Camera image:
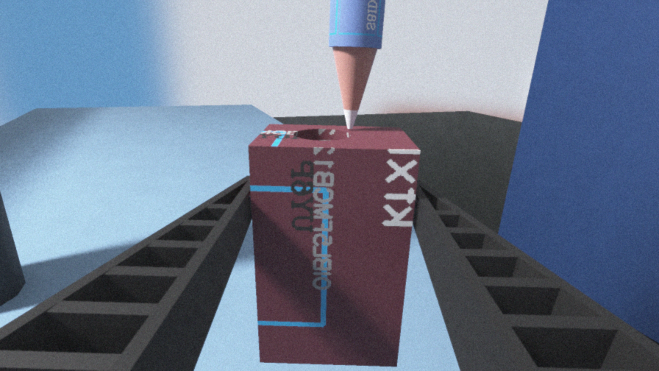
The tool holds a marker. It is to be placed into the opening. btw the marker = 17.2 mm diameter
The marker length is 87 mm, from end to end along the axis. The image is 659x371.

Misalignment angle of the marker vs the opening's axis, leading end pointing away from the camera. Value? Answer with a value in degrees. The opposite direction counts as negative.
-1

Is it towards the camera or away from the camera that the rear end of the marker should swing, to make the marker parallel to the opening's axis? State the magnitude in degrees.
towards, 1°

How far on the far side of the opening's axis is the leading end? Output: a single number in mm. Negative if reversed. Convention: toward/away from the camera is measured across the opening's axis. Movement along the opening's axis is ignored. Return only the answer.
8

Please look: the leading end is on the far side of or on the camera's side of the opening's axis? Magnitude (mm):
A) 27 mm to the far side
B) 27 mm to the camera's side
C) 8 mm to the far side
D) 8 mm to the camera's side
C

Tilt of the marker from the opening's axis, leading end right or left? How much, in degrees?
left, 1°

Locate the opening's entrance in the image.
(321, 134)

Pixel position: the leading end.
(349, 128)

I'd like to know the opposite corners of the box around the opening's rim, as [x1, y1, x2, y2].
[293, 128, 350, 140]

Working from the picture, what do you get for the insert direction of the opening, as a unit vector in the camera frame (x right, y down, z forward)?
[-0.02, 0.94, 0.34]

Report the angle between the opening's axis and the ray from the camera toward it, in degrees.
78°

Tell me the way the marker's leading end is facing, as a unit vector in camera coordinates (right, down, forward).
[-0.04, 0.95, 0.32]

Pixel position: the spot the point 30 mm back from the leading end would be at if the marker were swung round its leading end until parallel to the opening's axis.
(353, 35)

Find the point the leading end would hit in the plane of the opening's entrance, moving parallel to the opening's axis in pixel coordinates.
(349, 130)
